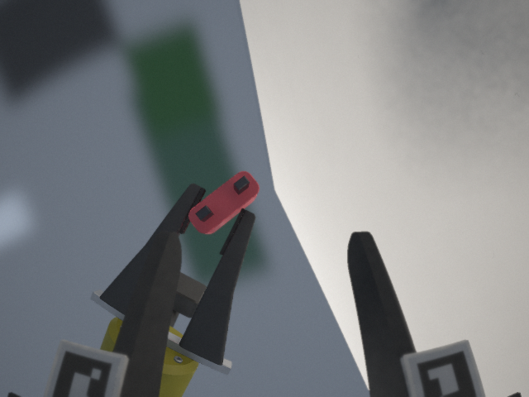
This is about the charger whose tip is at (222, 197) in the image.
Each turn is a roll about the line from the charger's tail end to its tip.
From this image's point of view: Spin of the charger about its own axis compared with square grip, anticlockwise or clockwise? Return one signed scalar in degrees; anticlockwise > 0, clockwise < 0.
-24.9
